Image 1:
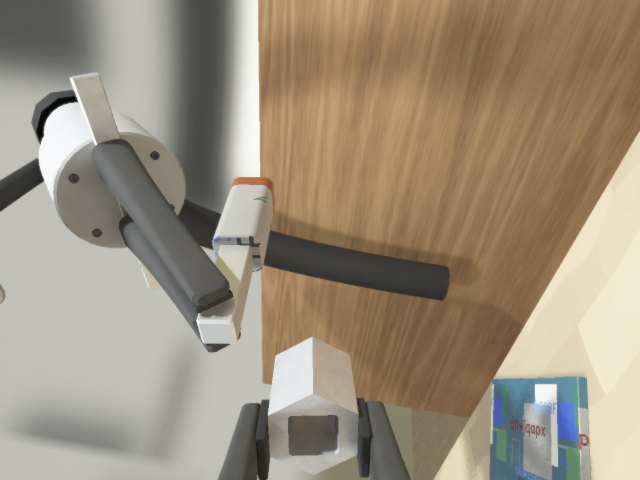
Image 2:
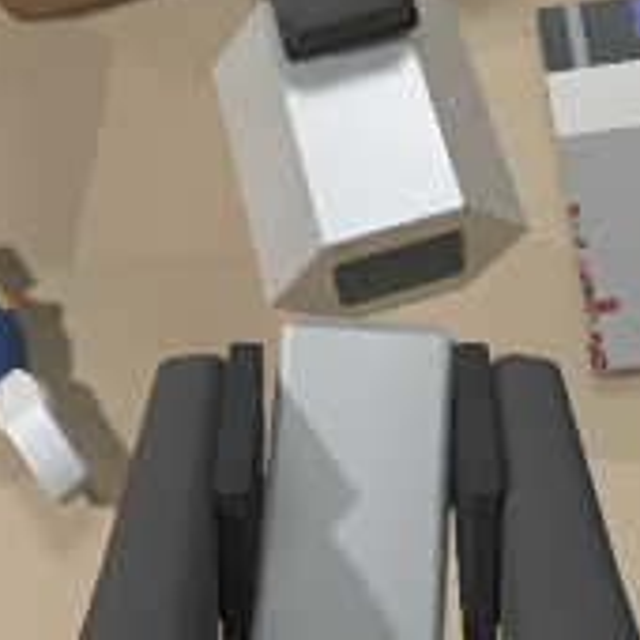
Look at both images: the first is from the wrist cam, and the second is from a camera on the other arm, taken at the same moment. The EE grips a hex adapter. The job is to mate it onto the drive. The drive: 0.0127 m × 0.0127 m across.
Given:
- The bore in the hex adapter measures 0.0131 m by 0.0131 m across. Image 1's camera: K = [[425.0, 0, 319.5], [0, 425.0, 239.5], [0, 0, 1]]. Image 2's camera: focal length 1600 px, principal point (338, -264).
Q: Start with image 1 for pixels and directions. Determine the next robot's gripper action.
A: Swing the hex adapter's rear end 20° away from the camera, pivoting on its leading end. Move the hex adapter 33.5 mm left and 6.2 mm away from the camera. Then slide it straight on.
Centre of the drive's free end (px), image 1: (216, 334)
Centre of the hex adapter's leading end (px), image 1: (312, 372)
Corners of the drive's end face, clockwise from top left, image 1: (198, 323), (229, 324), (233, 343), (204, 343)
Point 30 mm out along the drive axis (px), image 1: (194, 415)
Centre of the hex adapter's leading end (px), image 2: (400, 269)
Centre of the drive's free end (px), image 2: (372, 338)
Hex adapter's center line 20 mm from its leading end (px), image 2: (348, 88)
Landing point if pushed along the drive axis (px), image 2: (391, 428)
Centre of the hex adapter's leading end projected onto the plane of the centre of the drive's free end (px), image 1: (314, 335)
